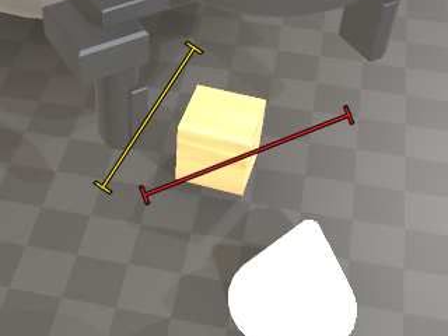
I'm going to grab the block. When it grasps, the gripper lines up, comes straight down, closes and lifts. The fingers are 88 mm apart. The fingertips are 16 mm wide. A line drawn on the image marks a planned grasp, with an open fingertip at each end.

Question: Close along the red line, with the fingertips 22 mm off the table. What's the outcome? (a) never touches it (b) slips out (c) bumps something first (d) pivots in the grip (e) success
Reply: b
